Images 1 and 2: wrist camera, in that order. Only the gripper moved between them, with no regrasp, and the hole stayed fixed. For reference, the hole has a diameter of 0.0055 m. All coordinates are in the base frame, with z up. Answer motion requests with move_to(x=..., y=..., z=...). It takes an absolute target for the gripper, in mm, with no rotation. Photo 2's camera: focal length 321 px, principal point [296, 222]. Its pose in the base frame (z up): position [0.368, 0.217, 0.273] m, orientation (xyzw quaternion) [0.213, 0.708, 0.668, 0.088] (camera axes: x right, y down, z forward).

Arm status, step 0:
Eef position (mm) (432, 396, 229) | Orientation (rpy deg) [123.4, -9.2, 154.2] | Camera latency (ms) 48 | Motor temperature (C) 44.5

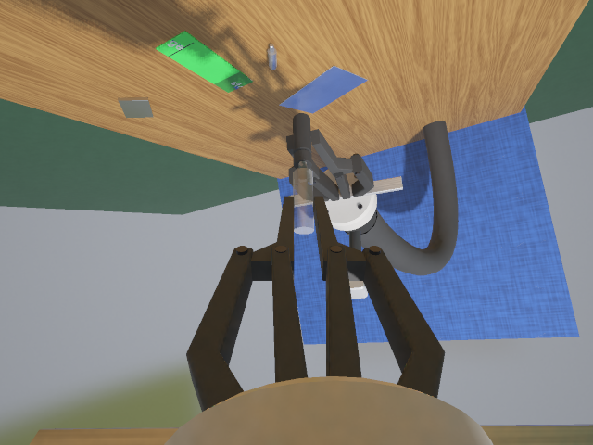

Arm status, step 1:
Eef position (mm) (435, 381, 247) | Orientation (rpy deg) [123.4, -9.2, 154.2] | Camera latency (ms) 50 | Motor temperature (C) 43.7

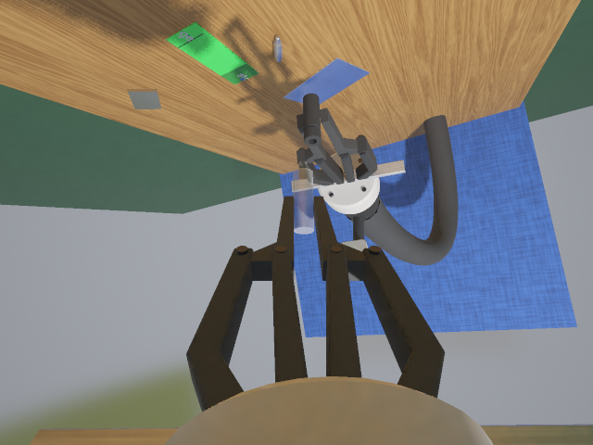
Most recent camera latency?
50 ms

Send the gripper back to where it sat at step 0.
move_to(x=432, y=396, z=229)
